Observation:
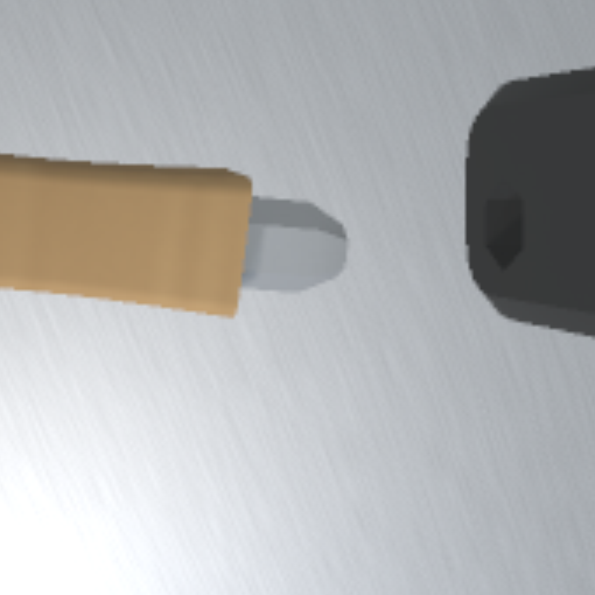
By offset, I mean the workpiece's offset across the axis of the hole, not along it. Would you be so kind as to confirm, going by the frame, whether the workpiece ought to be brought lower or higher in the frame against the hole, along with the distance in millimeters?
Higher, 1.9 mm
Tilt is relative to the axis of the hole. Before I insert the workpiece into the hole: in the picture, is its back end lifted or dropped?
Lifted
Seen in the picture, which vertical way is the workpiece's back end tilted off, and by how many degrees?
Up, 6°
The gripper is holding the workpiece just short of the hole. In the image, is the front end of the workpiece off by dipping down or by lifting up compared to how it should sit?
down
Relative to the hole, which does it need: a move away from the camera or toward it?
toward
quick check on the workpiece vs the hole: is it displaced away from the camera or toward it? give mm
away from the camera, 5.0 mm
